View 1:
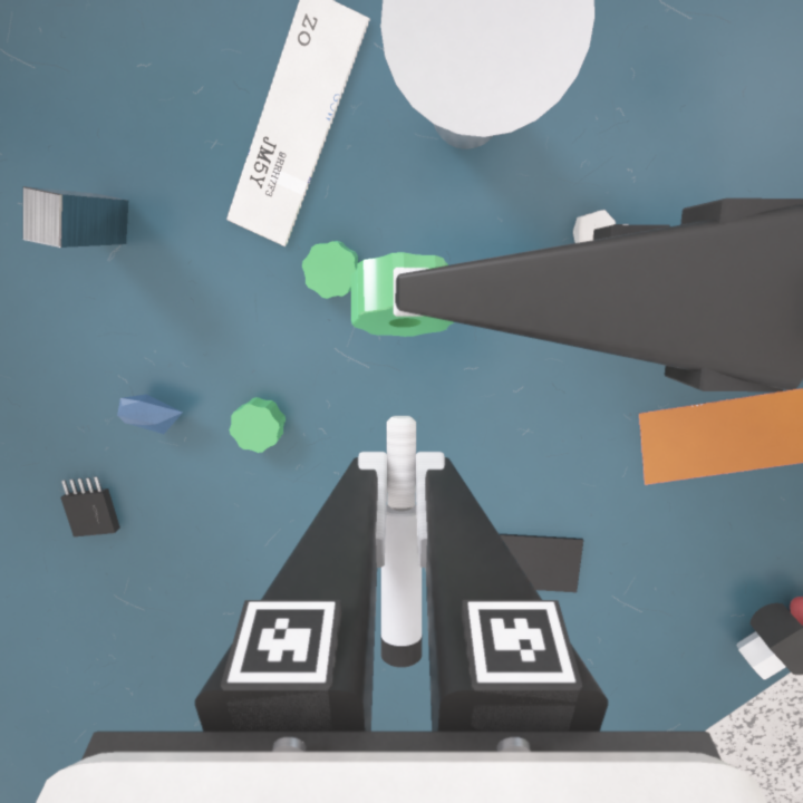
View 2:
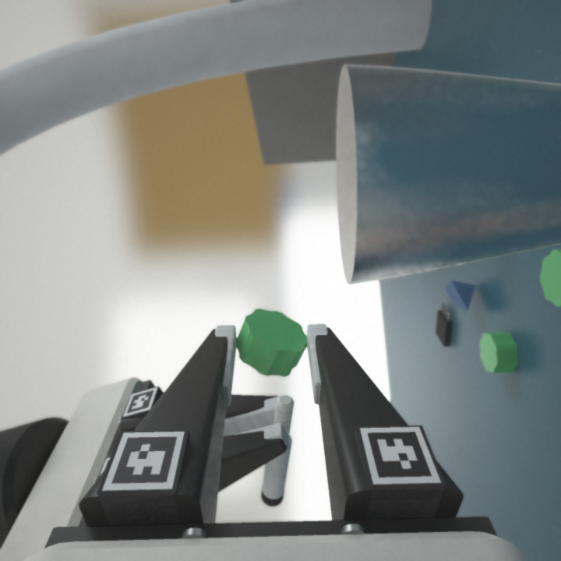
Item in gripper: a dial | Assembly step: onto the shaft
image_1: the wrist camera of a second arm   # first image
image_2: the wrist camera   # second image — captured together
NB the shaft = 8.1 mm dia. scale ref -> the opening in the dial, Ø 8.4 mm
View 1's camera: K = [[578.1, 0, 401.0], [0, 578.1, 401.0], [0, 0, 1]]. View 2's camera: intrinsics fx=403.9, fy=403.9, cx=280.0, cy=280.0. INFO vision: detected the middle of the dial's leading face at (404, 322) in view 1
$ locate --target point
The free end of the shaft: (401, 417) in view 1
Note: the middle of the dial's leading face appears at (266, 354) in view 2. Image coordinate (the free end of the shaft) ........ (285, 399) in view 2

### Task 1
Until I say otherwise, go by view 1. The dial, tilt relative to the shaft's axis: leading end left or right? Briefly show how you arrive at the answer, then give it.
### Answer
Leading end at (404, 322)
10 mm back along its center line: (403, 285)
If it were straight, that would be at (404, 283)
The difference has a component of 1.2 px left
At about 3.89 px/mm, that's 1.2 / 3.89 = 0.3 mm
Its rear end leans asin(0.3 / 10) = 2° that way, so its leading end points right
Answer: Right

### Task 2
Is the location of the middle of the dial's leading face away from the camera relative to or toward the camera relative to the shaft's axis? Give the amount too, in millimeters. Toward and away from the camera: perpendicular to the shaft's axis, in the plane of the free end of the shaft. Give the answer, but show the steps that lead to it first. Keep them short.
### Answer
View 1: leading end at (404, 322), shaft at (401, 417)
View 2: leading end at (266, 354), shaft at (285, 399)
Let g be the gap along the axis, d the offset away from view 1's camera, and s the offset to the right in view 1
s ≈ 0.9 mm
In view 1 it looks 24.2 mm out along the axis: 0.99 g + 0.15 d = 24.2
In view 2 it looks -10.6 mm across the axis (right is positive): 0.99 d + 0.14 s = -10.6
Solving: g = 26.1 mm, d = -10.8 mm
Answer: Toward, 10.8 mm

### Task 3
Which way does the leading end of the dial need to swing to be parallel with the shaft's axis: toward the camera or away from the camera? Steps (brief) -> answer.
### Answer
If it were straight, the dial would be seen about 91° from end-on
It's seen about 106° from end-on
Its rear end leans 106 - 91 = 15° away from the camera, so its leading end points toward the camera
Answer: Away
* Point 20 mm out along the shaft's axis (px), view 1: (401, 345)
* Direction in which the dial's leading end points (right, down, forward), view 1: [0.03, 0.99, -0.15]
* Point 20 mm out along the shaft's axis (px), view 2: (290, 365)
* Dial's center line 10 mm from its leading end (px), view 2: (274, 335)
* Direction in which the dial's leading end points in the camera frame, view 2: [-0.36, 0.83, 0.43]
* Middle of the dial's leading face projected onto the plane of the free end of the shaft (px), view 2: (261, 399)
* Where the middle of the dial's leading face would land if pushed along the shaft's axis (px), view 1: (404, 423)
